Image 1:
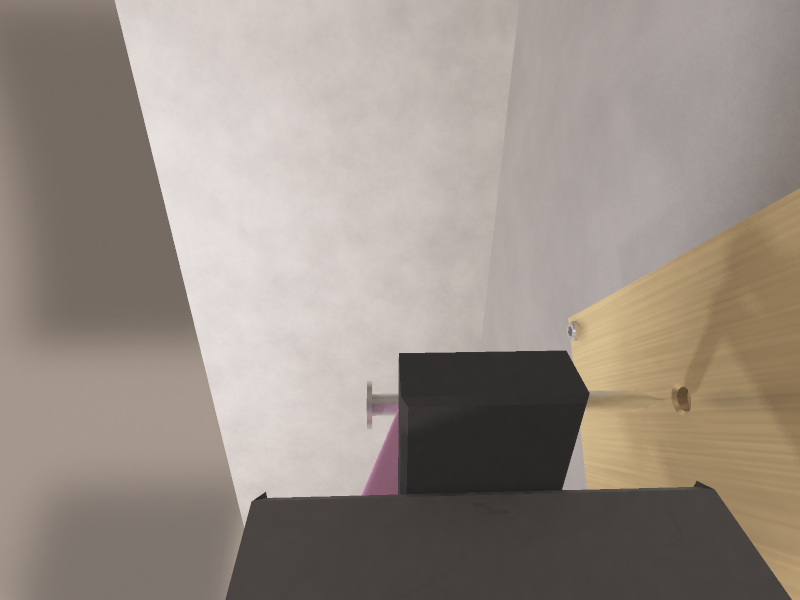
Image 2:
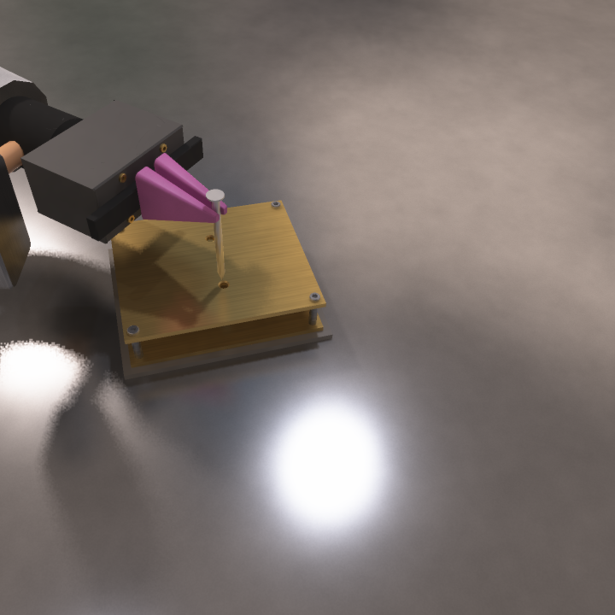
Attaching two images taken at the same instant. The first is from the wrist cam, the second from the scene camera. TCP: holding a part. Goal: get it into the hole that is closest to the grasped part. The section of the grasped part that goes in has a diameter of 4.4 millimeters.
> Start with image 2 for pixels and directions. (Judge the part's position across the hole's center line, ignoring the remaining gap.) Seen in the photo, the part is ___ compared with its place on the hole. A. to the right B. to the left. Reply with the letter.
B

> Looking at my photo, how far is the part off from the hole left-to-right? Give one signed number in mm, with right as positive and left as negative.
-1 mm

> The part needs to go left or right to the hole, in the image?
Right
